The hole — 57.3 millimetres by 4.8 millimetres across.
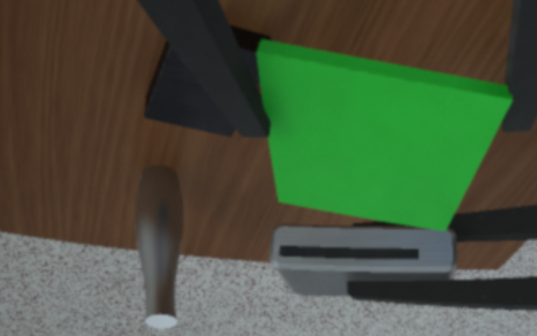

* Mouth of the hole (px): (348, 253)
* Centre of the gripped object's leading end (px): (362, 212)
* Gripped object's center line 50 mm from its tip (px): (373, 144)
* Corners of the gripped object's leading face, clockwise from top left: (280, 191), (446, 221), (445, 231), (278, 202)
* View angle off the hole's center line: 18°
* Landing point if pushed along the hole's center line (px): (371, 256)

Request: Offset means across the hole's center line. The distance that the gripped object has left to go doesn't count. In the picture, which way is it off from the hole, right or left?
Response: right

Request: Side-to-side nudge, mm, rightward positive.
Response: -8.7 mm

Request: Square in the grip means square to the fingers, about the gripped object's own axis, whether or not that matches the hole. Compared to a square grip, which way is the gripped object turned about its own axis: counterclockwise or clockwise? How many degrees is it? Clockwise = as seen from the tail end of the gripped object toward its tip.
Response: Clockwise, 7°

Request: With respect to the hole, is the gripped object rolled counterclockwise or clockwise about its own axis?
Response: Clockwise

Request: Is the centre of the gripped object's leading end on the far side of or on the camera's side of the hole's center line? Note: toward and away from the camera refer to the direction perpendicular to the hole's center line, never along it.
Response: Camera's side

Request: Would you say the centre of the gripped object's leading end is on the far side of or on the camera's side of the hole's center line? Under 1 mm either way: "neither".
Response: Camera's side

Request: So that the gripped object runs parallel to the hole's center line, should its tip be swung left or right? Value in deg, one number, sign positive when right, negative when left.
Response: 7

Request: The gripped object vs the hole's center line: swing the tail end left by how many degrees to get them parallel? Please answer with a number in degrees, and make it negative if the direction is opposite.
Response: 7
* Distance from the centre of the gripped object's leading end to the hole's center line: 9.4 mm
